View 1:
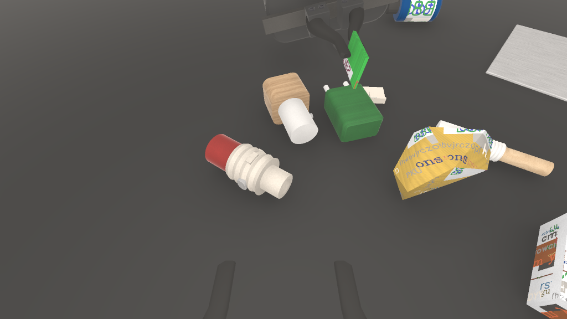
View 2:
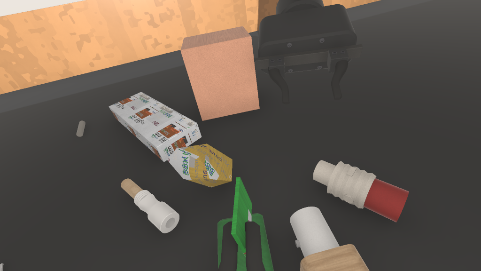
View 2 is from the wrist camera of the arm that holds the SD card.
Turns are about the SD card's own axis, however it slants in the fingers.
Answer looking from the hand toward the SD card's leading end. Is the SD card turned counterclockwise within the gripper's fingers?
yes
